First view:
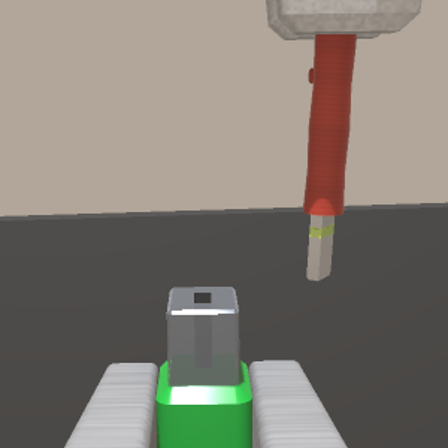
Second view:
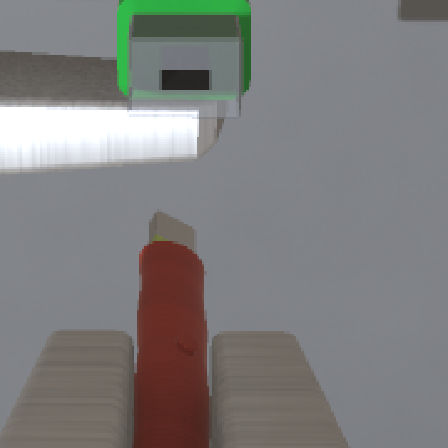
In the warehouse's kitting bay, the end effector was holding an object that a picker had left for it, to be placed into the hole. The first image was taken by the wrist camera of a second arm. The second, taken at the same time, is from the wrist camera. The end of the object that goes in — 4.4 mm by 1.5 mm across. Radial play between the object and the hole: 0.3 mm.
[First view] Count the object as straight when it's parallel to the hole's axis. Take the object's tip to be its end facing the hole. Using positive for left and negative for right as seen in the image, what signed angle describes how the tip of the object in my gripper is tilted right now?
4°

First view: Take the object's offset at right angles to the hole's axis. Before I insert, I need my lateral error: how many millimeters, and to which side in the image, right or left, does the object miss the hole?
14.5 mm, right

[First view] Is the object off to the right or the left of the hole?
It's off to the right.

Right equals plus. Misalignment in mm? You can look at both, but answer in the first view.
14.5 mm
